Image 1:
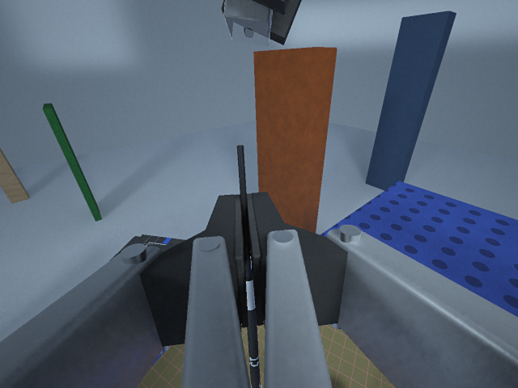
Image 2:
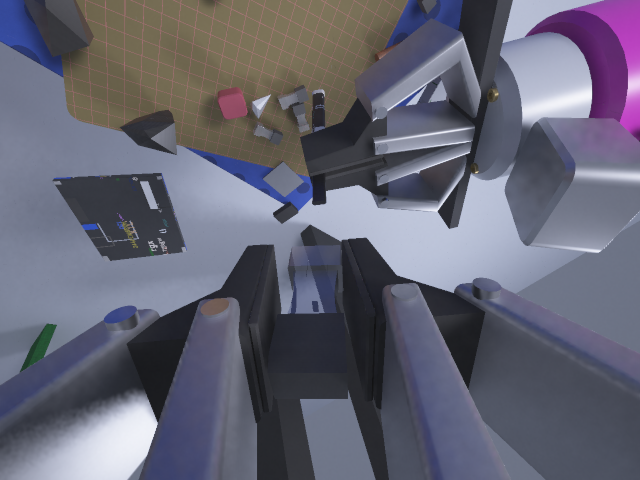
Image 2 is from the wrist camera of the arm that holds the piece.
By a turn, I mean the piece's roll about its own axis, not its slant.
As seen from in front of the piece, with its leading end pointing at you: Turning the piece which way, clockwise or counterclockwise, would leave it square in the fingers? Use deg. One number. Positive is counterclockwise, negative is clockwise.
3.0
